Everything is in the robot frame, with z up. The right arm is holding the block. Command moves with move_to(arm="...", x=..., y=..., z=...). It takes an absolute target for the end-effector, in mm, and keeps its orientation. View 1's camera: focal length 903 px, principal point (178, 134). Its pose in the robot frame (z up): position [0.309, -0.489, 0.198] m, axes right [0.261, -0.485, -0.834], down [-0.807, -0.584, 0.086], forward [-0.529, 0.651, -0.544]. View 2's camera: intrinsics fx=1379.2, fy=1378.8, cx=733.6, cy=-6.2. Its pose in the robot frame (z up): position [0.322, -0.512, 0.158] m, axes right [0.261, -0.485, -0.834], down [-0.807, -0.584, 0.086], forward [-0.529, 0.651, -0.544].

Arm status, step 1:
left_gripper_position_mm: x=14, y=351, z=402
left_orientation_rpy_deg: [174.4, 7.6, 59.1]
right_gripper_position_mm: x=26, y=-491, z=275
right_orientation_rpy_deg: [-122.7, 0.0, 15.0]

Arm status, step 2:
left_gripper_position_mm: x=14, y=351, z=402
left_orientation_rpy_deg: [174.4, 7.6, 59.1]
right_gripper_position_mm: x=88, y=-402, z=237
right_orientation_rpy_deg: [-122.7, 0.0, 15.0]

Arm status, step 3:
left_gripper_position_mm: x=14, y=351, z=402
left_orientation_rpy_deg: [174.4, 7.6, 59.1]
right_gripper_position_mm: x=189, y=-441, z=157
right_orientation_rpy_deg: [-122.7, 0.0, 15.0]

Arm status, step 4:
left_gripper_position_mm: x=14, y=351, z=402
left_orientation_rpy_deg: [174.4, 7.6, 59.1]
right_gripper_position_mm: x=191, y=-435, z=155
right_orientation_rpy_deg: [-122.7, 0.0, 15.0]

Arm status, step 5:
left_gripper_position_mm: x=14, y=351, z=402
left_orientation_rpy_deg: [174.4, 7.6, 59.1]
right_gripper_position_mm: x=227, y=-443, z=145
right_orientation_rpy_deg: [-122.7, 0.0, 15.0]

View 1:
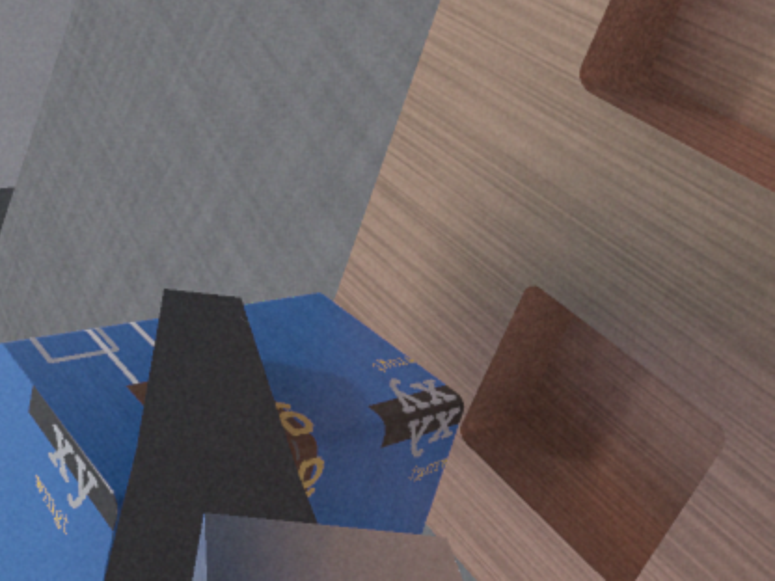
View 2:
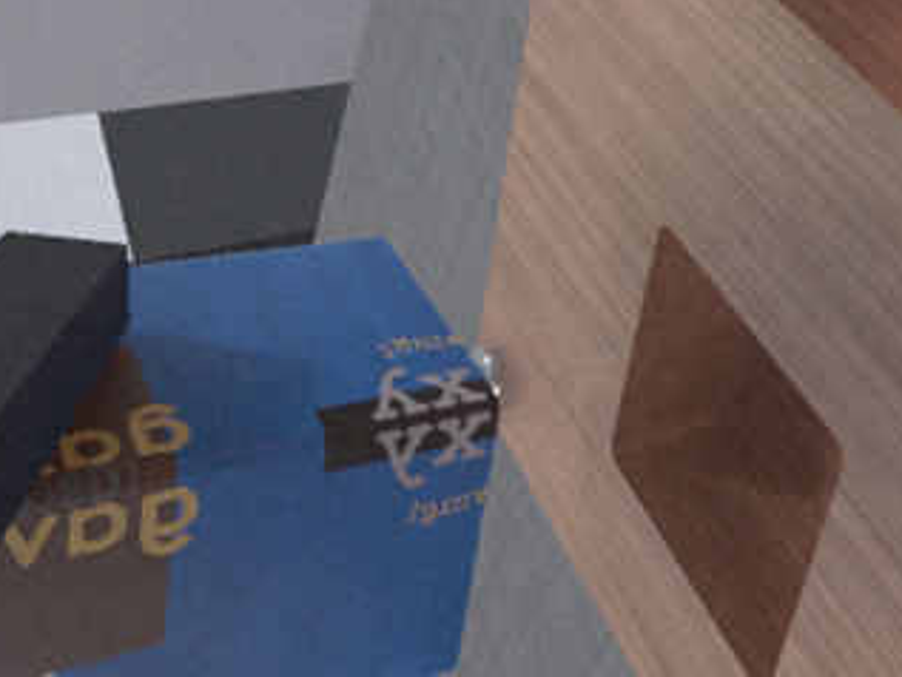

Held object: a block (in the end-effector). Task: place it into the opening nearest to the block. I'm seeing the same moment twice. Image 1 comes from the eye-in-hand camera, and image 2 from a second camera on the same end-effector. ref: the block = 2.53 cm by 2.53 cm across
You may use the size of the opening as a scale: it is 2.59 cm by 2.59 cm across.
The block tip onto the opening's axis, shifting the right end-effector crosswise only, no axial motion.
move_to(arm="right", x=238, y=-458, z=145)

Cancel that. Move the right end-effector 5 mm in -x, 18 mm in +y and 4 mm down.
move_to(arm="right", x=222, y=-425, z=141)

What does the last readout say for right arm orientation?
[-122.7, 0.0, 15.0]
